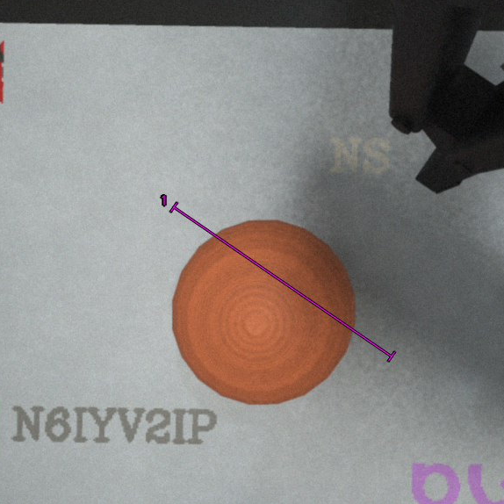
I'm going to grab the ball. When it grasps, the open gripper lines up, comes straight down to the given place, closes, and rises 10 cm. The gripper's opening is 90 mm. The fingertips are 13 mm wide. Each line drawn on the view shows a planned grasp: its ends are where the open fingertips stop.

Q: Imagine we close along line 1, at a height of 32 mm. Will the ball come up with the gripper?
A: Yes.
